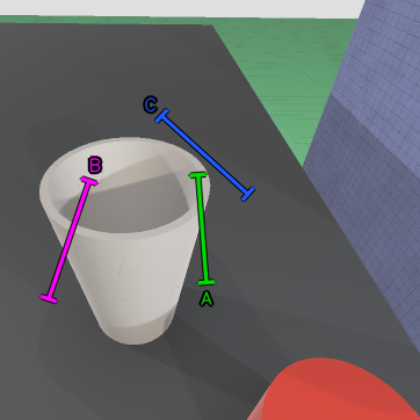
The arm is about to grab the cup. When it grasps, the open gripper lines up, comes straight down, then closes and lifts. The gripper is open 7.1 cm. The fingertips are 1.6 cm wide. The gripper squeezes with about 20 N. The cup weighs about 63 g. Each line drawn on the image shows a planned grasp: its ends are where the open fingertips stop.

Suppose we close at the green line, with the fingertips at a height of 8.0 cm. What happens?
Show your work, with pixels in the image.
Open fingertips: [206, 282] and [198, 174]
Way in: clear.
The fingers overlap it by 2.1 cm from their tips.
They meet a corner or a slope.
That's too steep for friction to hold.
Answer: It slips out as the fingers close.
